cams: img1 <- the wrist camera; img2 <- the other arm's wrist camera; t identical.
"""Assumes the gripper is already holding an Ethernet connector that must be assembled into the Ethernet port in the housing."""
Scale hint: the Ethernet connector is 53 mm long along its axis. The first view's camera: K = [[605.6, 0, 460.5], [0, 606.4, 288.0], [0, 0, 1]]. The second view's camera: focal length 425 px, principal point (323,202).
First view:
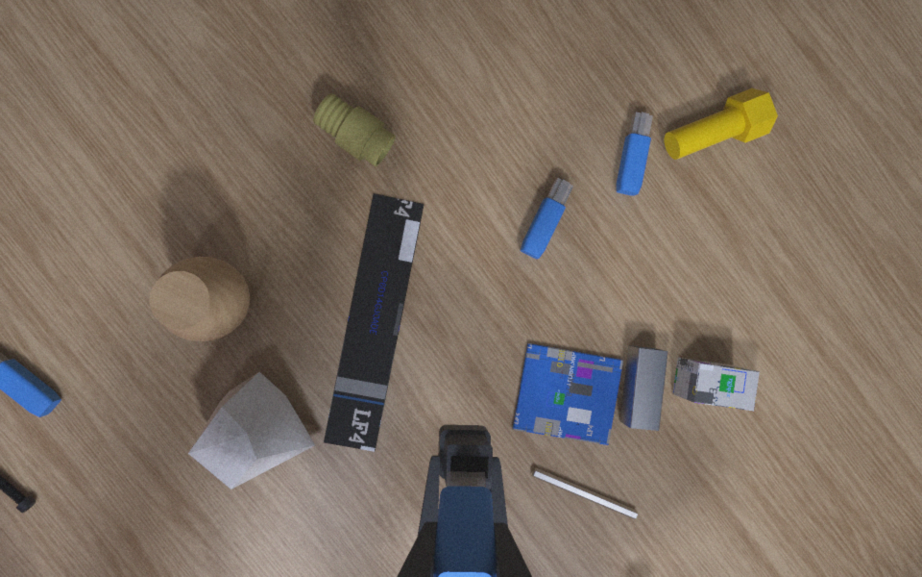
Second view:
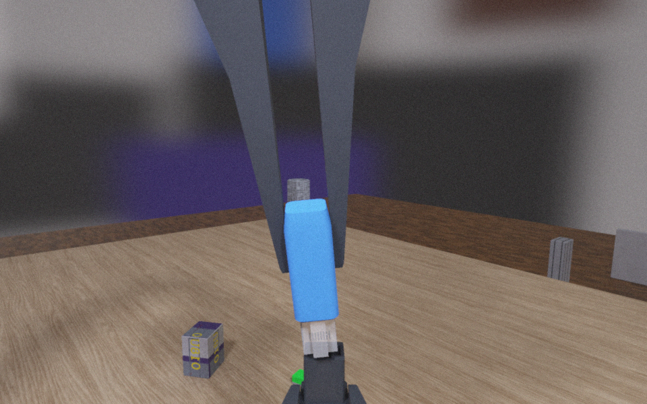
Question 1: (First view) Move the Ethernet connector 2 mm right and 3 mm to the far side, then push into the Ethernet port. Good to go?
Not yet. That move goes the wrong way. Swing the Ethernet connector's back end 9° right and 9° to the near side, pivoting on its tip. Twist it 2° clockwise, as seen from its back end. Move the Ethernet connector 2 mm right and 3 mm to the near side. Then push it straight in.
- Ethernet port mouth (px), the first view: (469,467)
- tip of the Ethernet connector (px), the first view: (465,481)
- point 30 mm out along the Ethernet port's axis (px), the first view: (480,497)
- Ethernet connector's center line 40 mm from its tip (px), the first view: (465,560)
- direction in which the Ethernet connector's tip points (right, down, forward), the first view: [0.01, -0.17, 0.99]
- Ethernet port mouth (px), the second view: (324,350)
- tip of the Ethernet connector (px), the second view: (320,347)
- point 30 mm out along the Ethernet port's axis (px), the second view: (324,269)
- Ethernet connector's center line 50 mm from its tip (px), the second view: (306,214)
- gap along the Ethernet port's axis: 3 mm
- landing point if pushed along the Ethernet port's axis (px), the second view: (320,355)
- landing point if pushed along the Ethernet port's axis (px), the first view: (465,478)
